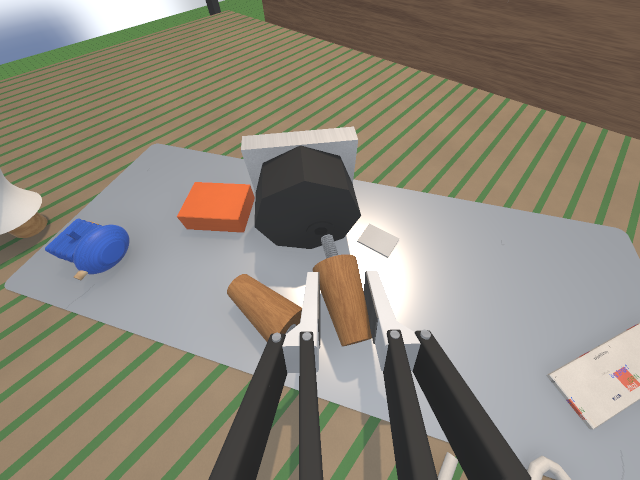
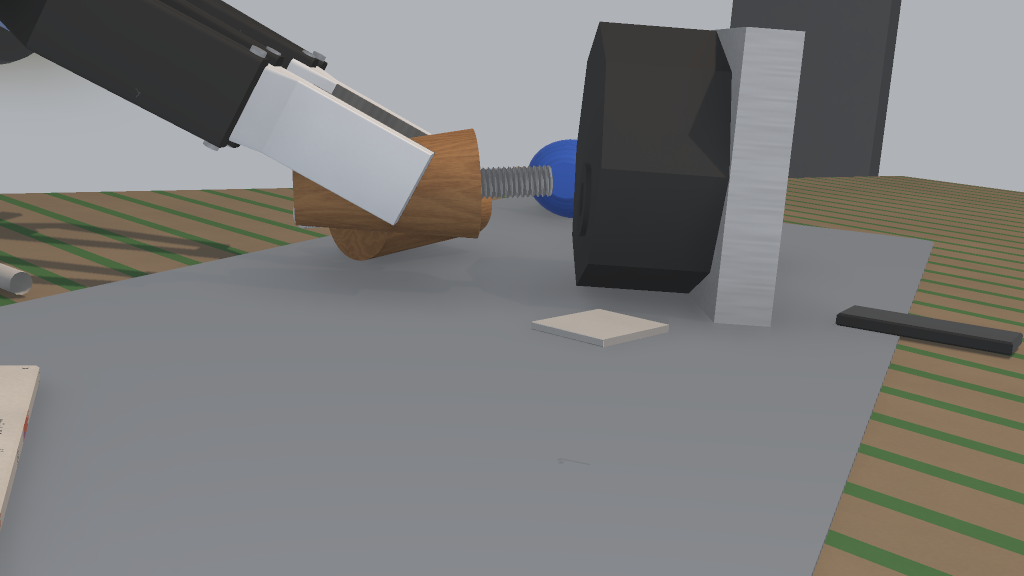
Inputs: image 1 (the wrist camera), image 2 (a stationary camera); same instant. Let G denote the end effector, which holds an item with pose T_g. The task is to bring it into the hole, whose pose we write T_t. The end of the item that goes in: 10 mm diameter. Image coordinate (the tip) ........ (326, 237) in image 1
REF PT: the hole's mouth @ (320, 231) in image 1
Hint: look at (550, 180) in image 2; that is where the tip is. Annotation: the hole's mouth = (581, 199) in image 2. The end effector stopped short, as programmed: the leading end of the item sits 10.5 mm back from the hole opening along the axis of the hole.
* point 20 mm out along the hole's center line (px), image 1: (323, 251)
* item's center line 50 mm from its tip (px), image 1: (344, 299)
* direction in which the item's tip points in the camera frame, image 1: [-0.24, -0.86, 0.45]
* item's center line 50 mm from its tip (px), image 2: (388, 186)
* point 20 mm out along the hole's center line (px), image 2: (518, 194)
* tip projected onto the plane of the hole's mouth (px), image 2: (584, 183)
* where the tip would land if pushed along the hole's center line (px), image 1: (324, 226)
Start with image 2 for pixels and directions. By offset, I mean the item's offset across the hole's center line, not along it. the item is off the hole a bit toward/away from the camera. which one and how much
toward, 4.0 mm
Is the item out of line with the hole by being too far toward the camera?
Yes
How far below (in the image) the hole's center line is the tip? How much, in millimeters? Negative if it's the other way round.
-5.1
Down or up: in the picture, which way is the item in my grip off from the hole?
up
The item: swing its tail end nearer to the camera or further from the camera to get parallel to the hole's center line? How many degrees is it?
further, 6.5°
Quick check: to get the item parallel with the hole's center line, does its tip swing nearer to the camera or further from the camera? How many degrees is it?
nearer, 6.5°
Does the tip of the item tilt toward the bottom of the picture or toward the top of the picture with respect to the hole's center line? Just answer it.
up
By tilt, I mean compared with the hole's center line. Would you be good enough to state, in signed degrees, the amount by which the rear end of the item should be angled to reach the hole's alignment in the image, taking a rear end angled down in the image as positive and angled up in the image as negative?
-6.3°
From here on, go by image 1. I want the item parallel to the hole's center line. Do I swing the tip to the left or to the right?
right
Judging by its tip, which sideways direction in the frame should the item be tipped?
Right
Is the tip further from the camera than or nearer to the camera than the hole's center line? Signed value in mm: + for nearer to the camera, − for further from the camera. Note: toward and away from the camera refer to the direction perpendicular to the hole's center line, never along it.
5.2
